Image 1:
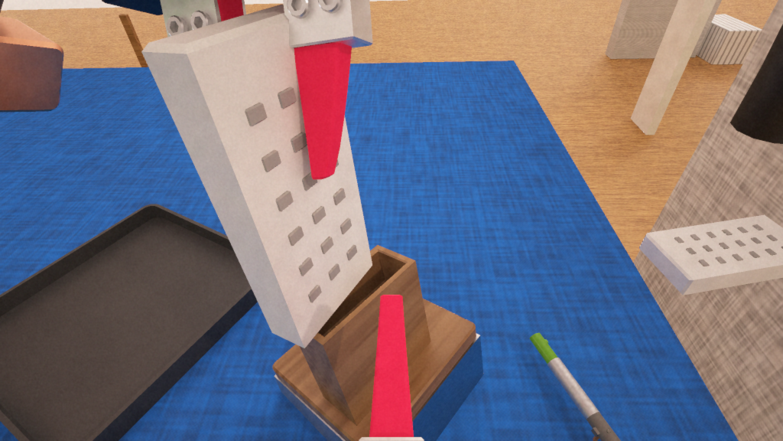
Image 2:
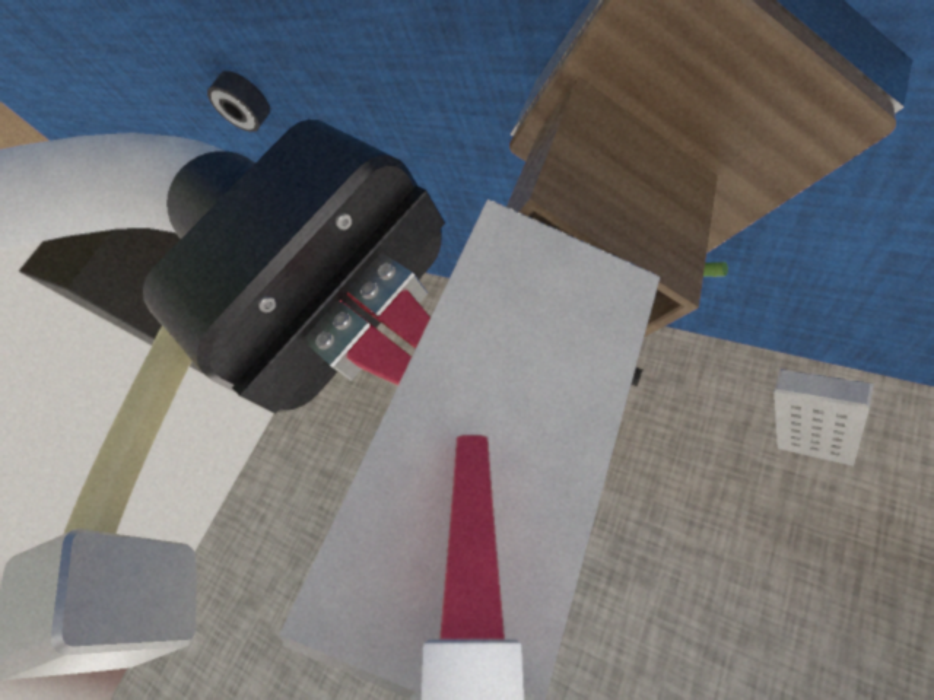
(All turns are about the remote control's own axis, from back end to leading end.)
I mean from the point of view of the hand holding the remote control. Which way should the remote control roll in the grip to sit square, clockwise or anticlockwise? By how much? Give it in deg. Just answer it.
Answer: Anticlockwise, 13 degrees
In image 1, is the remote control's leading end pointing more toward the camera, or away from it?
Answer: Away
